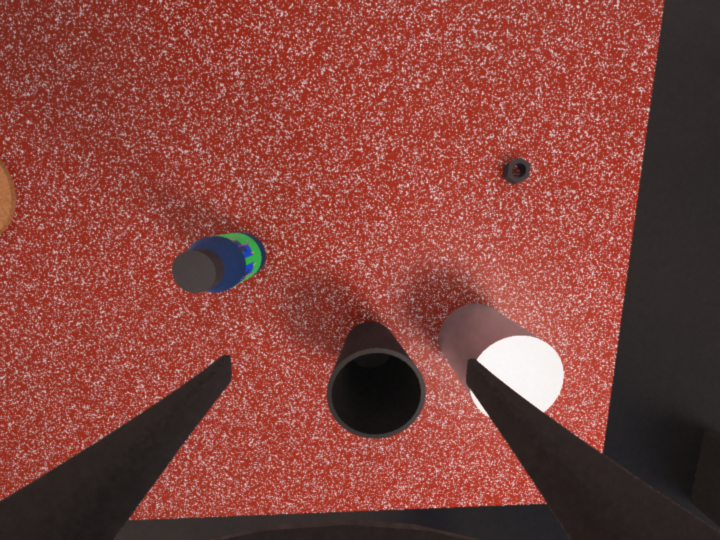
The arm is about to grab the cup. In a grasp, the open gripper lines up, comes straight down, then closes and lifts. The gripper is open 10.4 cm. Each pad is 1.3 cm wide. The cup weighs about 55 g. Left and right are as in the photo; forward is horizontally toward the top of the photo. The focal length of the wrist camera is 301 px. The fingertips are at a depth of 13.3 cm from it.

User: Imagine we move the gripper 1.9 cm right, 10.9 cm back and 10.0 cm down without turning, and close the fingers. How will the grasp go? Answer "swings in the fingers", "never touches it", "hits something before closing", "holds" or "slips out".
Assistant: never touches it
